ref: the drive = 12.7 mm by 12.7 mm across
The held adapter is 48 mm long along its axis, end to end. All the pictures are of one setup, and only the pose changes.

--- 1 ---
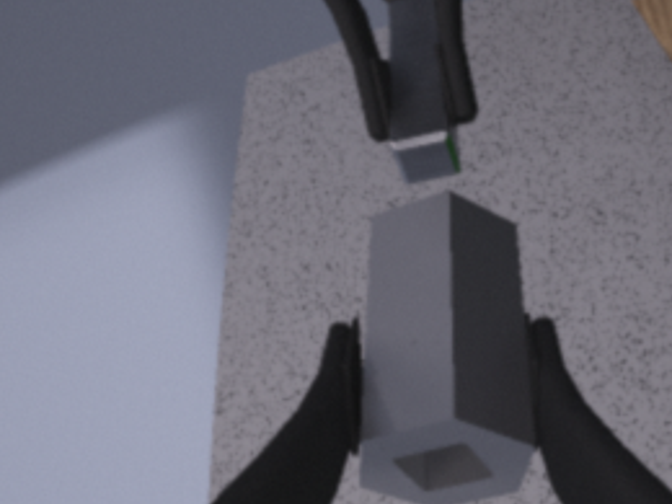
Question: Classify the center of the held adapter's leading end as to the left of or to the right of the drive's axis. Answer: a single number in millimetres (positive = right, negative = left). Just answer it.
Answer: +1.7
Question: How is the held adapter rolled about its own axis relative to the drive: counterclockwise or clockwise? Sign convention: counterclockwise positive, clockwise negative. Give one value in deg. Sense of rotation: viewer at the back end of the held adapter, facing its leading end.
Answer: +10.9
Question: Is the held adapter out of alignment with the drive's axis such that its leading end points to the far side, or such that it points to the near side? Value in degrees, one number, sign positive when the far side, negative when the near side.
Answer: +0.5
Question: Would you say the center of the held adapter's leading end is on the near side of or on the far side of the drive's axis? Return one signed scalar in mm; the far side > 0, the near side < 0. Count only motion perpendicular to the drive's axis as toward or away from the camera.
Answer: +2.5
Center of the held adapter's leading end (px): x=440, y=246

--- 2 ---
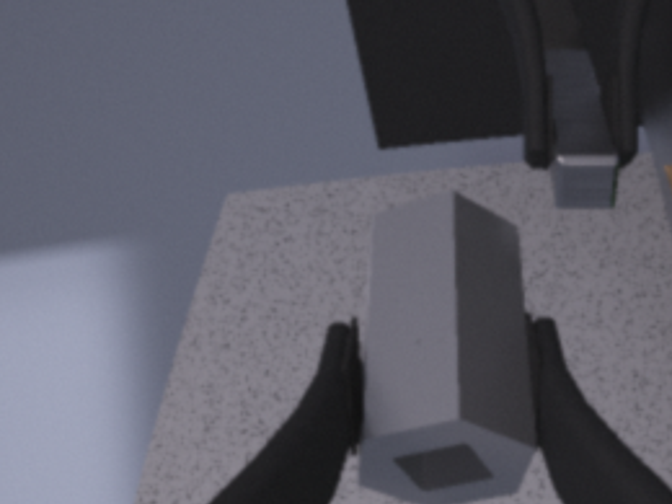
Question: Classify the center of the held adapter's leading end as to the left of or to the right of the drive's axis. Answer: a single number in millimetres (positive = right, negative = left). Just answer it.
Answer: -30.1
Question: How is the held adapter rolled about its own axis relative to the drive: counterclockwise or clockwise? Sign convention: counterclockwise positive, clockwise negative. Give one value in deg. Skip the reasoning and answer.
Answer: +20.4
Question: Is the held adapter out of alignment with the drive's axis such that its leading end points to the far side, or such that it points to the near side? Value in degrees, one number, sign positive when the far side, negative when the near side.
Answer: -12.0
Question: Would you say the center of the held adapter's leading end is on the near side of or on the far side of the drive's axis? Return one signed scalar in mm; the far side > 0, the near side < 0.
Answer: +3.0
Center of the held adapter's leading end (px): x=440, y=246

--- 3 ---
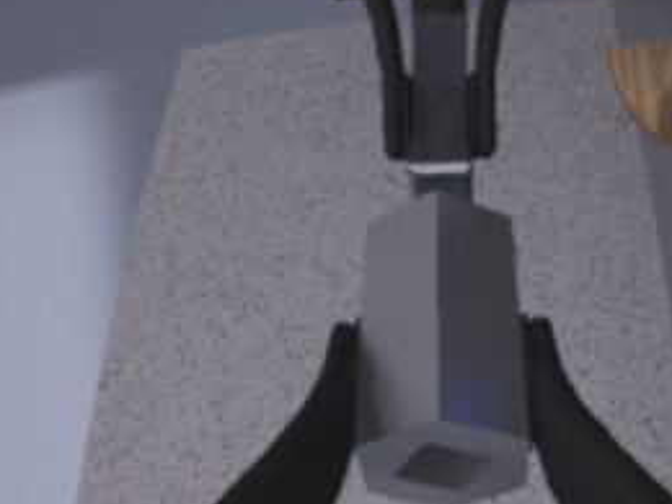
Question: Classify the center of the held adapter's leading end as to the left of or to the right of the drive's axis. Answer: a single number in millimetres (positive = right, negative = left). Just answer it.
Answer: -0.2
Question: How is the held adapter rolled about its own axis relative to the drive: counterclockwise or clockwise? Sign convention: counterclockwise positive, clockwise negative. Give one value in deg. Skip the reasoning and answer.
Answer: -28.5
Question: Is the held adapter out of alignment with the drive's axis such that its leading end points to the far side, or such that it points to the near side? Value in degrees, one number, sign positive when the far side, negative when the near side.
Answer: 0.0
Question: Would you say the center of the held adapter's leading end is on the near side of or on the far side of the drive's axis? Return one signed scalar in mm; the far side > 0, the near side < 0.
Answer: +2.8
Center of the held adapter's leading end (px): x=441, y=246

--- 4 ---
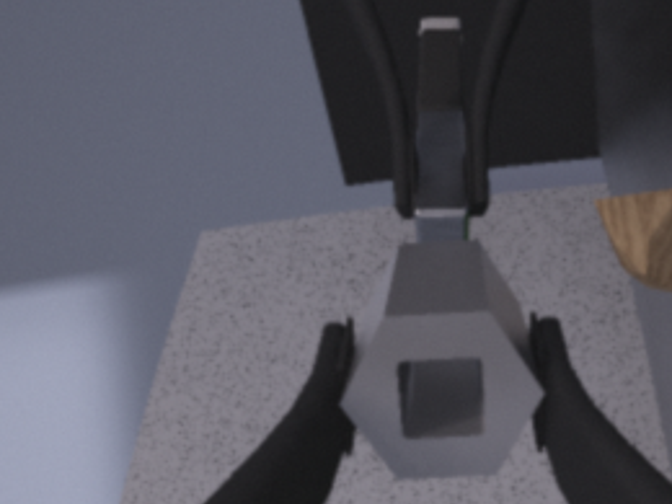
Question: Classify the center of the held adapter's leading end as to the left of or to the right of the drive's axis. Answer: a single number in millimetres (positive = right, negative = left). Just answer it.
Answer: -0.1
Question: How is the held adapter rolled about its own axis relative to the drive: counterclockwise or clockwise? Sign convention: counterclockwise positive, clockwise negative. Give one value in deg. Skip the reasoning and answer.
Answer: +1.3
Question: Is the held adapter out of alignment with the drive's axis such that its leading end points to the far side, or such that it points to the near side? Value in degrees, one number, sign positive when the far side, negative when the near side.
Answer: +20.7
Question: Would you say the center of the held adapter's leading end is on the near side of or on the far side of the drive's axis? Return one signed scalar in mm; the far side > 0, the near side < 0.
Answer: -4.3
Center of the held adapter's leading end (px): x=442, y=306

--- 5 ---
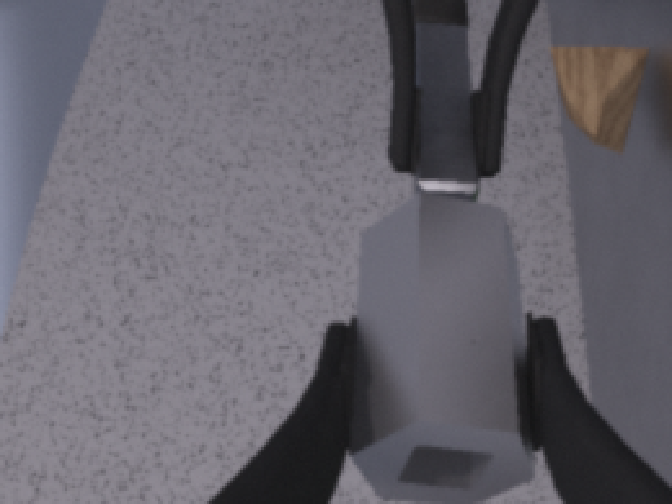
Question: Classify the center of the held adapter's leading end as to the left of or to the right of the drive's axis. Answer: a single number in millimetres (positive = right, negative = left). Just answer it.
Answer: -1.2
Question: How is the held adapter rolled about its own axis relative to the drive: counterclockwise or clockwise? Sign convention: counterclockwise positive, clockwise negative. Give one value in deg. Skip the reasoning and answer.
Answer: -8.6
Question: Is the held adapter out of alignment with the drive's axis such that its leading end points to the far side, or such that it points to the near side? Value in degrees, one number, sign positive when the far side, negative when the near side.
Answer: +2.4
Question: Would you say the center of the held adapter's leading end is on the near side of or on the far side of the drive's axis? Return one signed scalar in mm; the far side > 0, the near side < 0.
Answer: -2.4
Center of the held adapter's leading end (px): x=441, y=246
